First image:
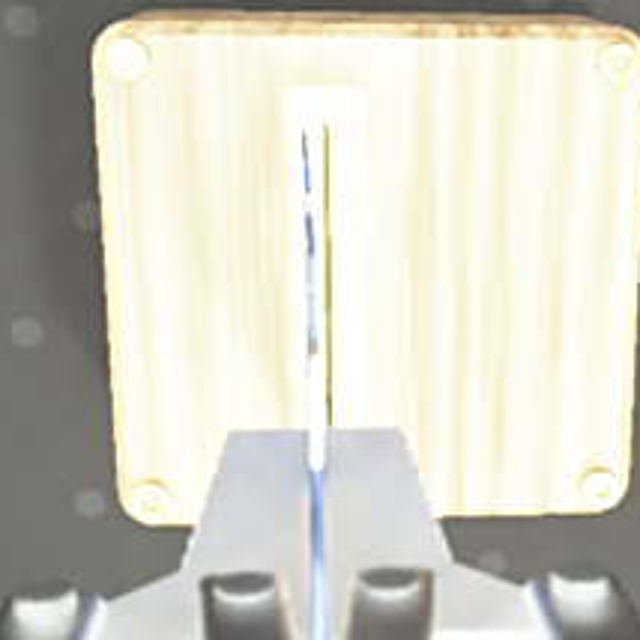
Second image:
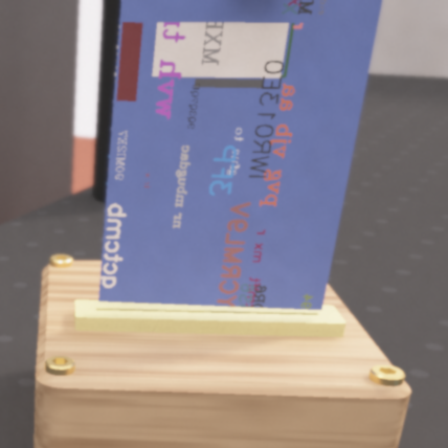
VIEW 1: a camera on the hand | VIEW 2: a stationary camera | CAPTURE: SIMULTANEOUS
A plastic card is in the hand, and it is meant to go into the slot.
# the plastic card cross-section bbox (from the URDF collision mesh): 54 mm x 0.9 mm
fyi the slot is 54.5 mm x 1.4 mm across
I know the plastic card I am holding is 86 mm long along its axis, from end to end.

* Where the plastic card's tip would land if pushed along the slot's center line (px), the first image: (307, 296)
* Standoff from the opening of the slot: 2.7 mm
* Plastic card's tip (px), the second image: (208, 305)
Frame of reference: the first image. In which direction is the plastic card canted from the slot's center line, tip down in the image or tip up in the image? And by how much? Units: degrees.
Up, 1°
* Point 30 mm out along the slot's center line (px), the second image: (218, 193)
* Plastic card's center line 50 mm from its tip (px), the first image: (312, 403)
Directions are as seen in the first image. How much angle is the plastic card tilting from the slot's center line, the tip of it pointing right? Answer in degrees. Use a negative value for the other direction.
-1
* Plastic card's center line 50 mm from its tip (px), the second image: (236, 96)
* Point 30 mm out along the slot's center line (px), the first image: (330, 346)
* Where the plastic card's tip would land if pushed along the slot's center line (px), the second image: (207, 316)
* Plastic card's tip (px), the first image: (307, 300)
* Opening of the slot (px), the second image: (205, 311)
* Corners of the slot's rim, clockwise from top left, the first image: (320, 129), (329, 129), (334, 451), (325, 452)
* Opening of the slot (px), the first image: (327, 296)
